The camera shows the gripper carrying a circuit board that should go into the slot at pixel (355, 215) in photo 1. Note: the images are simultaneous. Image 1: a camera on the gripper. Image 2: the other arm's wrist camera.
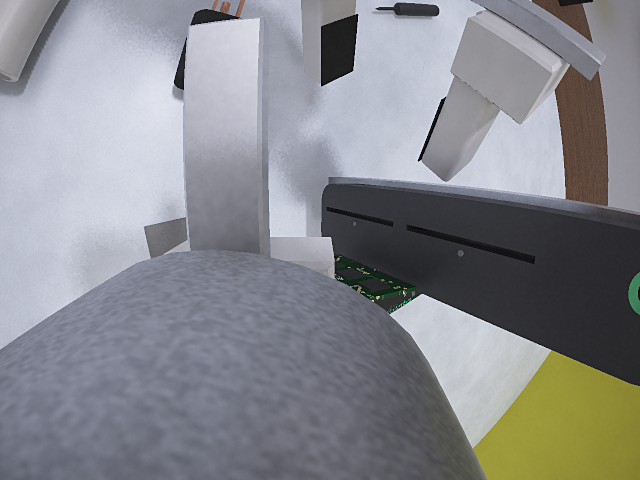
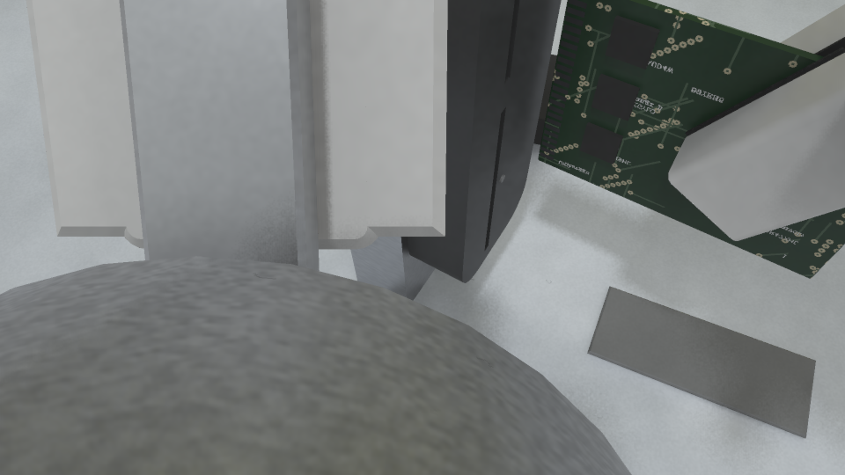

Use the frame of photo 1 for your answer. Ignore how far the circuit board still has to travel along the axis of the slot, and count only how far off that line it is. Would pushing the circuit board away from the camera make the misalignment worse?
No
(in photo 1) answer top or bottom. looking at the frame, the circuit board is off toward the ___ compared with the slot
bottom
